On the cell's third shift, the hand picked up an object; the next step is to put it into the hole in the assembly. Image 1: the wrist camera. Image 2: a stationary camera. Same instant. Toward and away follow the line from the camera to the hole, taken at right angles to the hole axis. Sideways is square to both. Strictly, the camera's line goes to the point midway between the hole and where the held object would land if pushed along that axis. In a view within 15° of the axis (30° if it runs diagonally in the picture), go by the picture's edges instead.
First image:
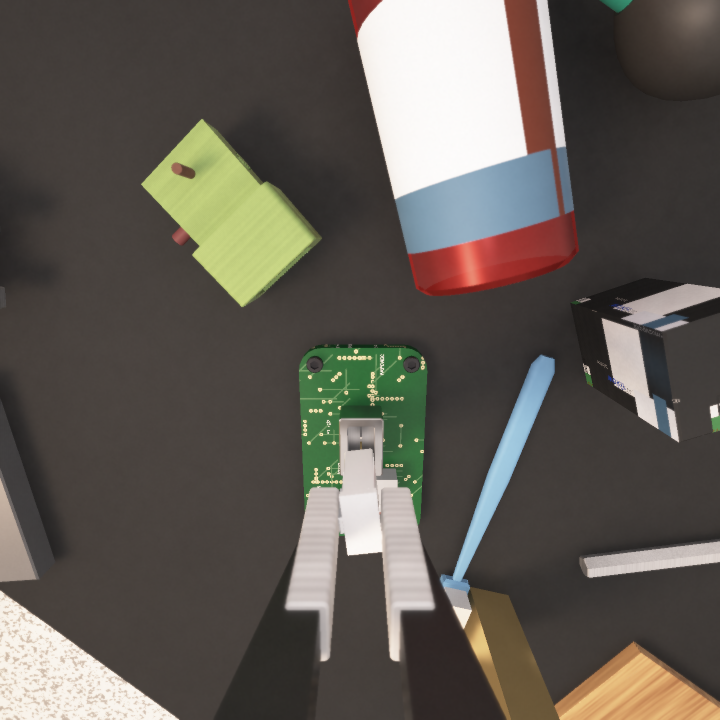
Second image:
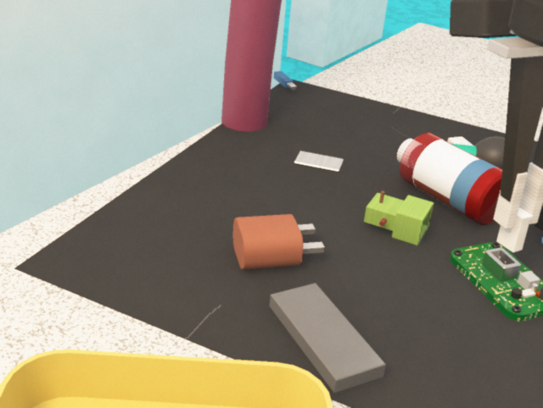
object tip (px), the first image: [361, 472]
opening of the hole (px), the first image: [361, 448]
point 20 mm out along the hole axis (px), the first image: [361, 482]
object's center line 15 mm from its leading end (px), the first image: [361, 499]
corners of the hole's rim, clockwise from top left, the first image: [347, 426], [375, 426], [374, 469], [347, 469]
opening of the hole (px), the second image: [503, 257]
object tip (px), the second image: [509, 245]
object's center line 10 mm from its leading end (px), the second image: [512, 232]
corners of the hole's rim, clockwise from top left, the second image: [490, 251], [501, 249], [515, 262], [504, 265]
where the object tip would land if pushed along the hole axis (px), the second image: [505, 259]
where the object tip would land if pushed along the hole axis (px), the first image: [361, 454]

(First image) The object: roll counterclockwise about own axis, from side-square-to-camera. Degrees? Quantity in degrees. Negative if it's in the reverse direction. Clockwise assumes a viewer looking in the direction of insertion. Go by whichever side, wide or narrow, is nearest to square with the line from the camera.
6.6

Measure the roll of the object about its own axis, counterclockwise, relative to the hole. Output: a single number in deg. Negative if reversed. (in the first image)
7.0

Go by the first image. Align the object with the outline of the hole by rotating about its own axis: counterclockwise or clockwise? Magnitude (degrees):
7.0° clockwise

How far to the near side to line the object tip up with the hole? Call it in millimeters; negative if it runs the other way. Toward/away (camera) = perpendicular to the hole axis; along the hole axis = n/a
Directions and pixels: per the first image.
2.2

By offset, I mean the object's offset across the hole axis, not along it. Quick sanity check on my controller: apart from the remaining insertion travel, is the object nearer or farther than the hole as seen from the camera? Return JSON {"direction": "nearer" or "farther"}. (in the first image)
{"direction": "farther"}

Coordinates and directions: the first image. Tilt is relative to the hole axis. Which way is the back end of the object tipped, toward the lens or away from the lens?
Toward the lens

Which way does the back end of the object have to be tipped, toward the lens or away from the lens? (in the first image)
Away from the lens

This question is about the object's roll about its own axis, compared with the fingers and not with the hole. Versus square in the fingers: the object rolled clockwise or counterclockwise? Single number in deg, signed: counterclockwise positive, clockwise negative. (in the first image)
7.0
